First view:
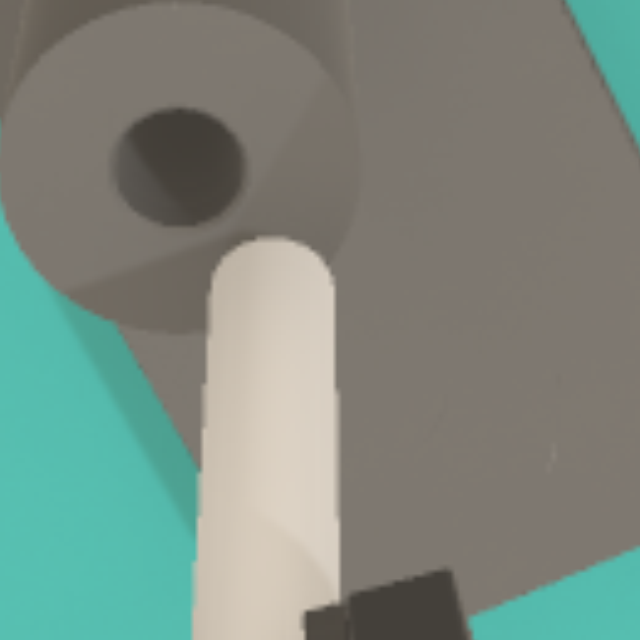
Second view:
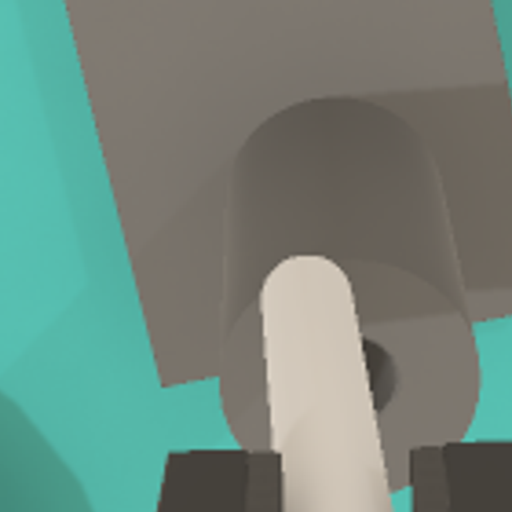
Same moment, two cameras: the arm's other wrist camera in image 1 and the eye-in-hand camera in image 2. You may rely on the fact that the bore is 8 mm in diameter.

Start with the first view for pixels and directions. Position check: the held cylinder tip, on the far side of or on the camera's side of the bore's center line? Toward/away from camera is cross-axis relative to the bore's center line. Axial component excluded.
Far side
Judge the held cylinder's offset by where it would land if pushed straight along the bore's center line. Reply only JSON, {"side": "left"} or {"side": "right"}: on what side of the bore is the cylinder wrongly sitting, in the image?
{"side": "right"}
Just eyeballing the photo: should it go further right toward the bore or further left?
It should go further left.
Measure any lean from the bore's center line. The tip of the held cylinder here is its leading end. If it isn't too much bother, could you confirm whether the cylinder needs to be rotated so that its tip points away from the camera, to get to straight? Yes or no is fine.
Yes
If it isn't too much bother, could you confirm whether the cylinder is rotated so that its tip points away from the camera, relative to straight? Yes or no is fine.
No
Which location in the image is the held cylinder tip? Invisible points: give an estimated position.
x=272, y=291
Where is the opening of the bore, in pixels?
x=178, y=171
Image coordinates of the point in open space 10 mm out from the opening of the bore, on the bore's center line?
x=174, y=247
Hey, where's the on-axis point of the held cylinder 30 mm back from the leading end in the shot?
x=266, y=600
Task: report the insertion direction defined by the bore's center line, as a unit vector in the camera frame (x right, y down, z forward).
[0.02, -0.32, 0.95]
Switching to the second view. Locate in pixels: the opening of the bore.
x=350, y=381
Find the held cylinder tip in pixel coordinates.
x=306, y=298
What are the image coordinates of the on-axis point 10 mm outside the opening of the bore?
x=355, y=440
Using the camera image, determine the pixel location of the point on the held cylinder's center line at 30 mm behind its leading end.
x=328, y=462
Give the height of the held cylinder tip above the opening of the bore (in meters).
0.0017 m
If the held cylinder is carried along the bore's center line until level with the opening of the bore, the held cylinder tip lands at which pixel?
x=306, y=289
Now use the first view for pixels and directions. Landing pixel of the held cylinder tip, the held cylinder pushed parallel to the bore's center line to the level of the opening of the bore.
x=272, y=278
